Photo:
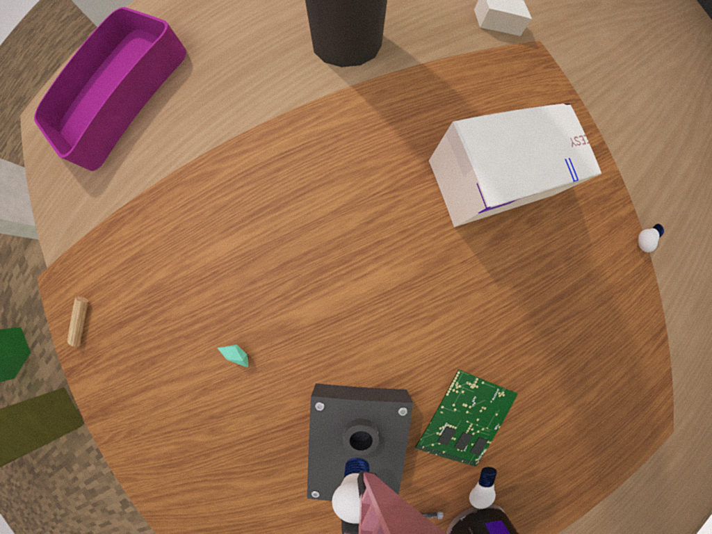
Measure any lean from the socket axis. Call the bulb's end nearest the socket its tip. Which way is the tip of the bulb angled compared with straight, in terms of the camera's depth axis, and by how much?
Toward the camera, 9°
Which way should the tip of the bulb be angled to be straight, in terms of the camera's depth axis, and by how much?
Away from the camera, 9°
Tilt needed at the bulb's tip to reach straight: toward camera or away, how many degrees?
Away, 9°
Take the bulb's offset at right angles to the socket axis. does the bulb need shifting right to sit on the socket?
yes
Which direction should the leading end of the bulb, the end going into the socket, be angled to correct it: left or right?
left
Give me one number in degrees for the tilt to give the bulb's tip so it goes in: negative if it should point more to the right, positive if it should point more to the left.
+3°
